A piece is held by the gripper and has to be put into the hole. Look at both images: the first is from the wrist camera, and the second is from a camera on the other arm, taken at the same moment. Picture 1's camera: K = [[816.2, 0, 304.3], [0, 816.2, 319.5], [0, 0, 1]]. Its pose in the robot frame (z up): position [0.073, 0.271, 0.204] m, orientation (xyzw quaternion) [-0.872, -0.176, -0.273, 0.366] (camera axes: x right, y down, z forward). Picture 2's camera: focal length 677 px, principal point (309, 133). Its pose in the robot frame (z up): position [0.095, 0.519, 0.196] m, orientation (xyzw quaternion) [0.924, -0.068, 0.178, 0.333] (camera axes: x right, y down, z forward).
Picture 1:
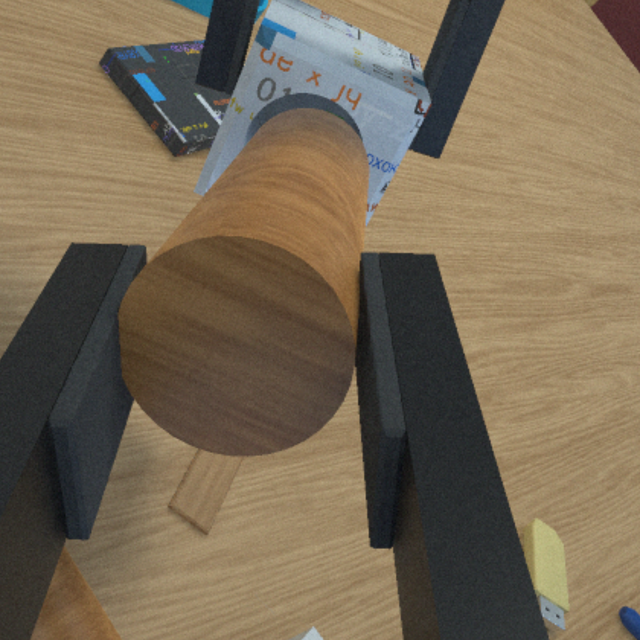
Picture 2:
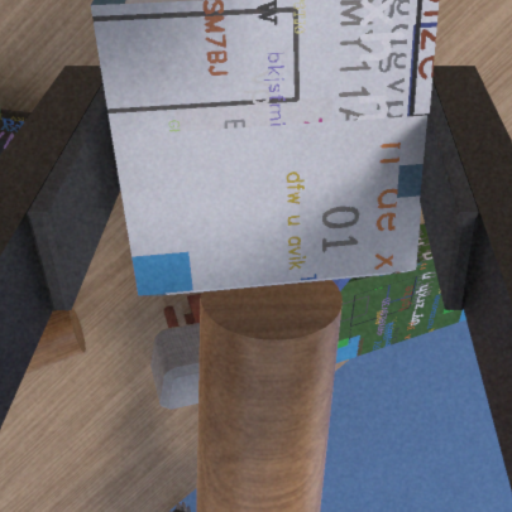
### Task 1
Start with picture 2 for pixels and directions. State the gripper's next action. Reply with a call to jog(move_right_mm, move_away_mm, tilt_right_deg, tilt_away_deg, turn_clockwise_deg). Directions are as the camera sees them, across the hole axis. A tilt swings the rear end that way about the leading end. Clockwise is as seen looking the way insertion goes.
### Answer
jog(-0.7, 2.3, 5, 7, 0)
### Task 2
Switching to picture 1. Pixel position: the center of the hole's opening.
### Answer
(303, 153)
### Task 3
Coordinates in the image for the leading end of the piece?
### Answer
(306, 172)
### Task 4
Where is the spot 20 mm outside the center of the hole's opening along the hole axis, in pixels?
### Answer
(298, 186)
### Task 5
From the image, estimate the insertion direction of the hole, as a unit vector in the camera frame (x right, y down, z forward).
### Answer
[0.05, -0.52, 0.85]
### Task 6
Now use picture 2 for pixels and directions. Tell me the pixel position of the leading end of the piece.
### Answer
(271, 295)
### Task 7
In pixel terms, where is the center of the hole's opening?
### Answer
(264, 214)
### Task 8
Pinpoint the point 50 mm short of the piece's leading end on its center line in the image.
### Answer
(259, 496)
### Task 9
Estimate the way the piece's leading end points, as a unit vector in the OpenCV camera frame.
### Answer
[0.07, -0.93, -0.35]
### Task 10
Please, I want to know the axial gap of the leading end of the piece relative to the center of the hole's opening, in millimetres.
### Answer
16.6 mm
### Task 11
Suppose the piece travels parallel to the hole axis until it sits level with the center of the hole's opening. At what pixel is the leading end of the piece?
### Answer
(268, 221)
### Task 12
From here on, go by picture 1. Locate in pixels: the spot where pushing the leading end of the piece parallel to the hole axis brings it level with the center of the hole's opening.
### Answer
(310, 145)
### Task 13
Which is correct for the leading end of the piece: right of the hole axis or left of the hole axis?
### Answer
right
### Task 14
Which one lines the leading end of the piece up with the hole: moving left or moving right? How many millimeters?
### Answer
left, 1.2 mm
